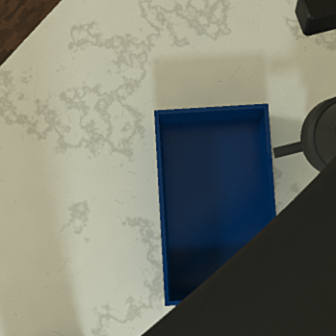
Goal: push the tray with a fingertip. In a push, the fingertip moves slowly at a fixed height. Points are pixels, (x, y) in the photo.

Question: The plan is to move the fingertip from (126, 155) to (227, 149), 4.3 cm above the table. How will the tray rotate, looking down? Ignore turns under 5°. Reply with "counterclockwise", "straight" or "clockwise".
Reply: clockwise
